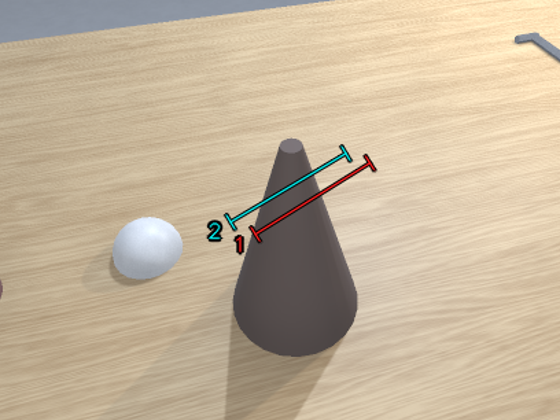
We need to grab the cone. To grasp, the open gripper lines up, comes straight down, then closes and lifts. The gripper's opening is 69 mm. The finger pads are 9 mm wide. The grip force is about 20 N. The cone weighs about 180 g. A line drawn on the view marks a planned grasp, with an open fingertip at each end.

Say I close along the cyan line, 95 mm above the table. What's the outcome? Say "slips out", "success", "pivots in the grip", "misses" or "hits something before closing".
success
